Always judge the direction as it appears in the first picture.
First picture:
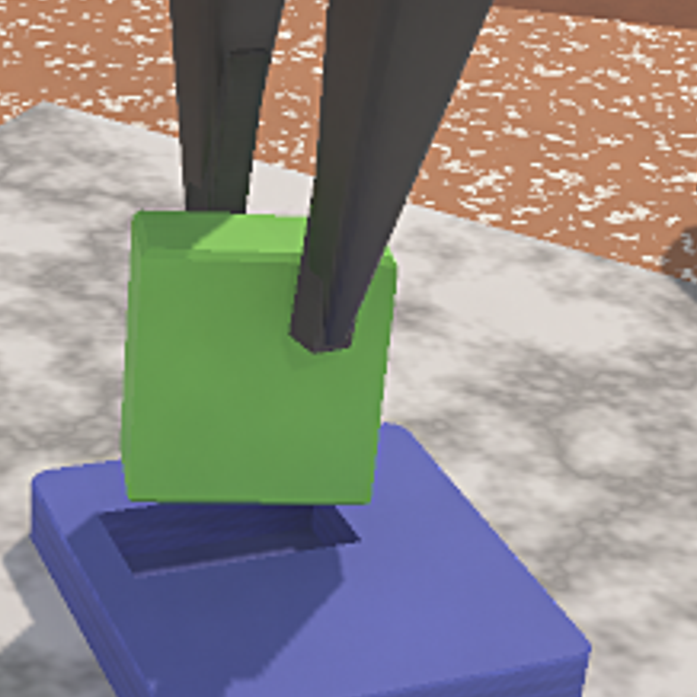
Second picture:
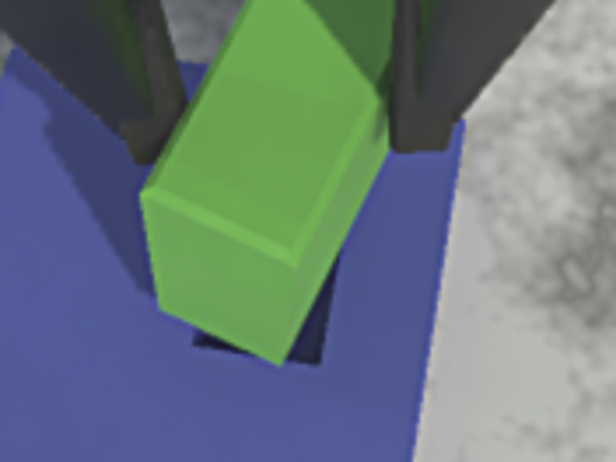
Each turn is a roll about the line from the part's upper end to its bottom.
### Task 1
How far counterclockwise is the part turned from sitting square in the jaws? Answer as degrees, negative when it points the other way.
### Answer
-28
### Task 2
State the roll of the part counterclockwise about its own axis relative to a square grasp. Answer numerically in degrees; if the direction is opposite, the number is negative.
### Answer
-28
